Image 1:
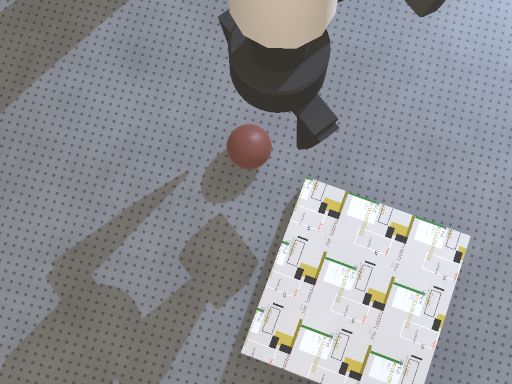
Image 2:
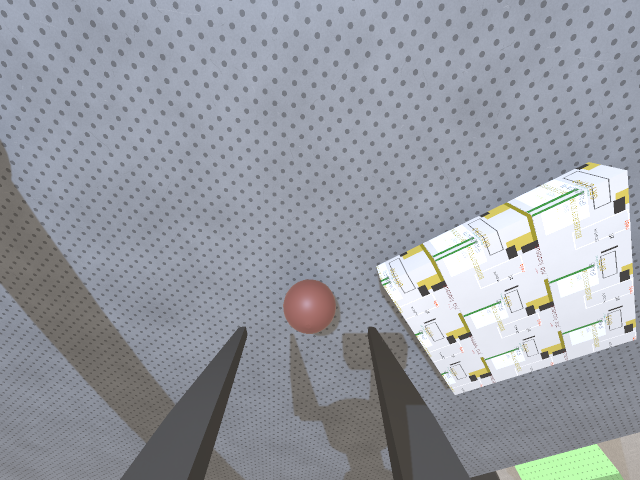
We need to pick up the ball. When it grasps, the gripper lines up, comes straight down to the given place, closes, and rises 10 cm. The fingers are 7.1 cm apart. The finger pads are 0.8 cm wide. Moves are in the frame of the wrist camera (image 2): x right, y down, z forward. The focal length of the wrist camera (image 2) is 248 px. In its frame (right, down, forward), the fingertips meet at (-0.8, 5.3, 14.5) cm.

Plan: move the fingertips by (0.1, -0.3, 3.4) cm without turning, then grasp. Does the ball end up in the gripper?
No.

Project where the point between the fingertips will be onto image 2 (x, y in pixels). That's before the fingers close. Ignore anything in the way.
(310, 308)

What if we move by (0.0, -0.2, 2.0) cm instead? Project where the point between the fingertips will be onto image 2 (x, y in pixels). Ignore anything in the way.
(308, 317)

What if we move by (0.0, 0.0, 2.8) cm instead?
(309, 315)
